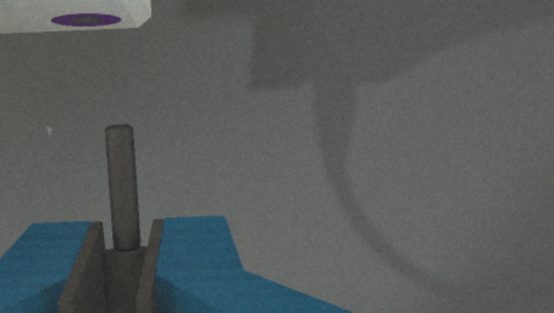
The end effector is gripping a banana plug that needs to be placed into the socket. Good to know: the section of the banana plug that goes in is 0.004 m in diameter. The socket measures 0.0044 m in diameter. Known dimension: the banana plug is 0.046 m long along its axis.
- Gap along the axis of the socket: 14.4 mm
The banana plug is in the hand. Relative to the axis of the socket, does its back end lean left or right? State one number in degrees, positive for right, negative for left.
+0.7
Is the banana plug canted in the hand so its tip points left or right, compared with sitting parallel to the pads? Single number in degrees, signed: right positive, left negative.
-0.5
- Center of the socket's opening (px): (86, 20)
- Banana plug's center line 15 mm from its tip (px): (126, 229)
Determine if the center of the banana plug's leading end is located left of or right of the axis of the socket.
Right
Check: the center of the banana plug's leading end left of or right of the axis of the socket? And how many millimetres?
3.5 mm right
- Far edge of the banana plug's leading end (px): (118, 124)
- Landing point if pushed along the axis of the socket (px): (112, 19)
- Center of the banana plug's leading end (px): (118, 124)
